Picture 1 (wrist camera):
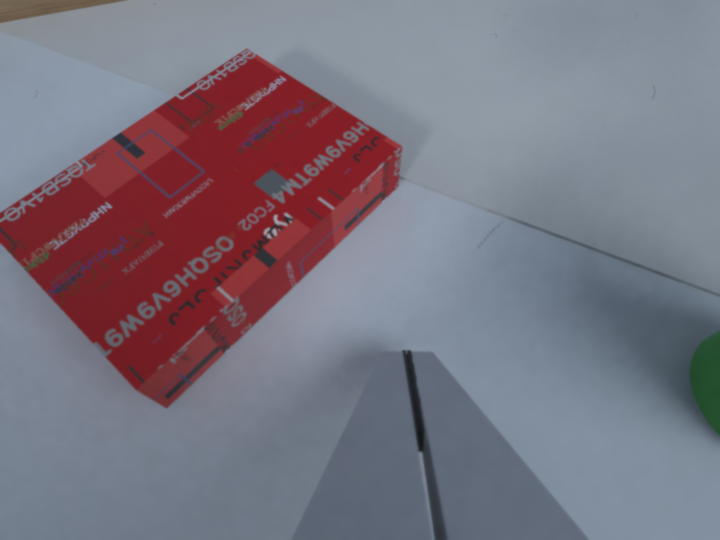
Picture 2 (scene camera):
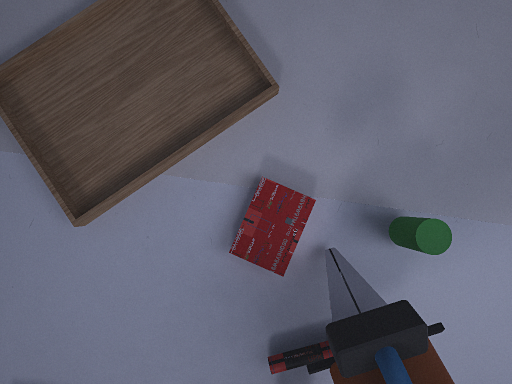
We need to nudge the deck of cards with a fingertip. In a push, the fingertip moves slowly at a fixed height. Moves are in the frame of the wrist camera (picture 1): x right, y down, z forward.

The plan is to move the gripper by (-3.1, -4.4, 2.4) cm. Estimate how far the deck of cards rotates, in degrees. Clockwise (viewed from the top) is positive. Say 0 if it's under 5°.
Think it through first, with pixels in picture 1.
The push goes from (406, 358) to (283, 182).
In picture 1, it goes mostly up.
The center of mass is at (212, 203). Projected to the push's height, it's at (214, 208).
The push's line passes right of the center of mass.
Pushing up, right of the center of mass, turns it counterclockwise.
Answer: -23
